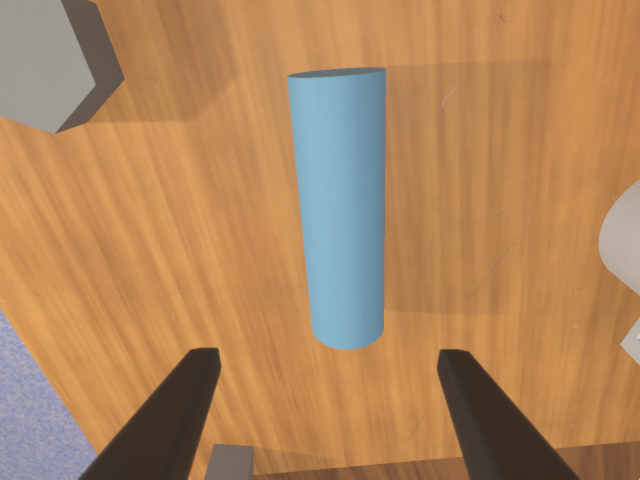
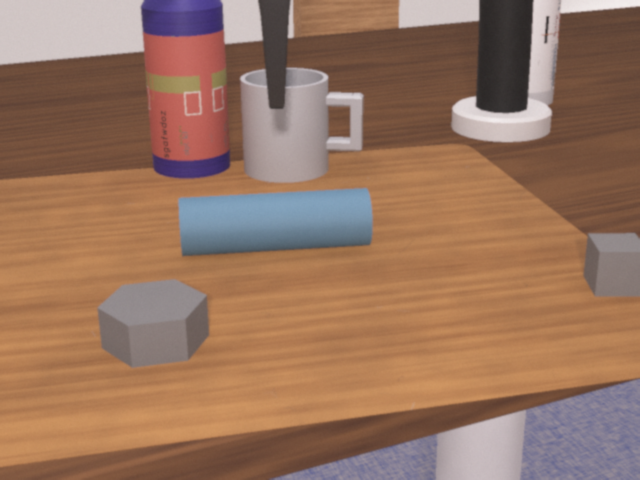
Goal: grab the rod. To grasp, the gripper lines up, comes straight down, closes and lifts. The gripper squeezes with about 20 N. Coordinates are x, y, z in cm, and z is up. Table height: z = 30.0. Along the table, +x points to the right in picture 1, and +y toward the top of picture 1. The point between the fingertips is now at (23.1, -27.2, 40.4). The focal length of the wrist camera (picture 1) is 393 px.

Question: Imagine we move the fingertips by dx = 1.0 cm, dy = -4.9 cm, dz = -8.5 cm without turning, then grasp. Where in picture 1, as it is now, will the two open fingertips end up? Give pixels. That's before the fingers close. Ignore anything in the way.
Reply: (290, 310) and (402, 311)

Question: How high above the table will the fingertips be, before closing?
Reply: 1.9 cm

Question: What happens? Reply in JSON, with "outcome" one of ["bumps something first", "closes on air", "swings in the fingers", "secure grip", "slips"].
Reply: {"outcome": "secure grip"}

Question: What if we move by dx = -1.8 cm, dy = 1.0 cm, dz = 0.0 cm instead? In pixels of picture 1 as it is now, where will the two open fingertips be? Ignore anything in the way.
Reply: (145, 326) and (371, 328)

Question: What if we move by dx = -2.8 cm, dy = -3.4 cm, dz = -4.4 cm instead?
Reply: (187, 342) and (328, 343)
